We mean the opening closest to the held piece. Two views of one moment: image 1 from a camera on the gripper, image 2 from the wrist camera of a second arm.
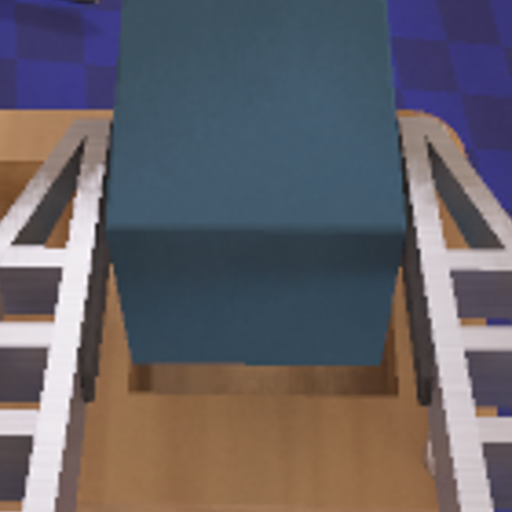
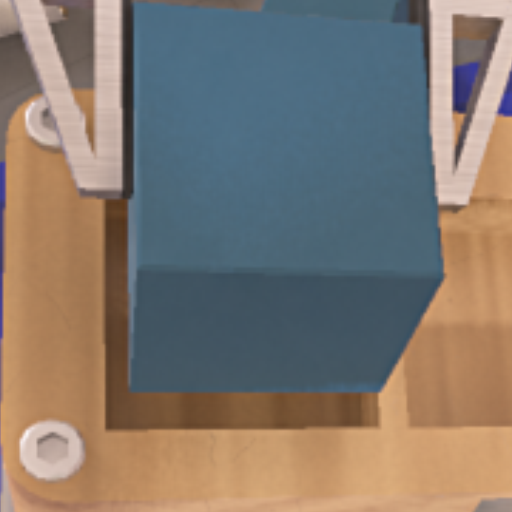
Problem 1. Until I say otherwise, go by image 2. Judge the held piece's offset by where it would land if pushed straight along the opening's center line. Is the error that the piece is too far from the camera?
Yes
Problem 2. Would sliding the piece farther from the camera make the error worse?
Yes
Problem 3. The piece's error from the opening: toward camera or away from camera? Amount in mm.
Away from camera, 0.8 mm.
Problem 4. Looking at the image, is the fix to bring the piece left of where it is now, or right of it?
The fix is to bring it left.
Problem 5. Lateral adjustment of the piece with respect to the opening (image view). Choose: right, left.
Left
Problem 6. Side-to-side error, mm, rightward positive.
0.7 mm
